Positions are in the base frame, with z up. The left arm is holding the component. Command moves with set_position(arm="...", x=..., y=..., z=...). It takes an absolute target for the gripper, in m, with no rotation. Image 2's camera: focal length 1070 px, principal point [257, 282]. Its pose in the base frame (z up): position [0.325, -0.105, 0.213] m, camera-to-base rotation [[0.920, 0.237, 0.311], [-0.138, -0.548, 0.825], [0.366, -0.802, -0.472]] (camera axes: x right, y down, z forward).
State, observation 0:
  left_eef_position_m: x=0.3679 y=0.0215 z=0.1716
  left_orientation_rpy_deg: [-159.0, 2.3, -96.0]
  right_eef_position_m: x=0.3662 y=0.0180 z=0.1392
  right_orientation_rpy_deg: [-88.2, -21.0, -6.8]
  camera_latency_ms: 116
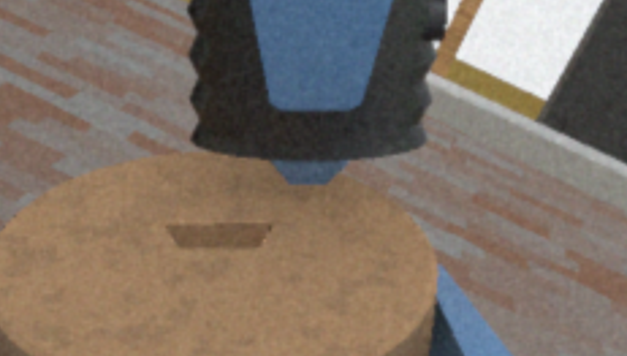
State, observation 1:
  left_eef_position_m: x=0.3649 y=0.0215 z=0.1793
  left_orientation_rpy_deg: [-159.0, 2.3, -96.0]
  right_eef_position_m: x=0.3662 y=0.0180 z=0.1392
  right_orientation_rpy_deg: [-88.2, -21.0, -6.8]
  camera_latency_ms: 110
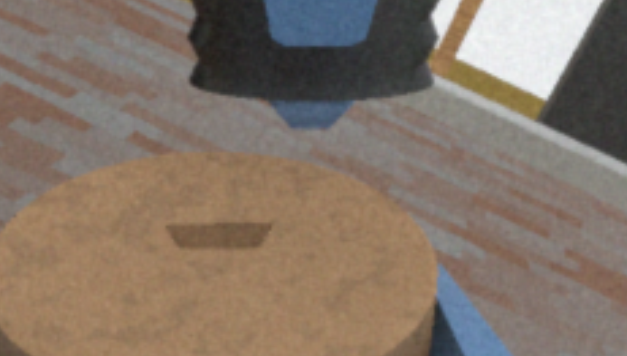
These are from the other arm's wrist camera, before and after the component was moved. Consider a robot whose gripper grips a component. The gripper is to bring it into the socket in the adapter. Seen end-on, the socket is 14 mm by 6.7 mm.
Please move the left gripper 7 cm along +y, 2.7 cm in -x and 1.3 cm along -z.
set_position(arm="left", x=0.3379, y=0.0915, z=0.1663)
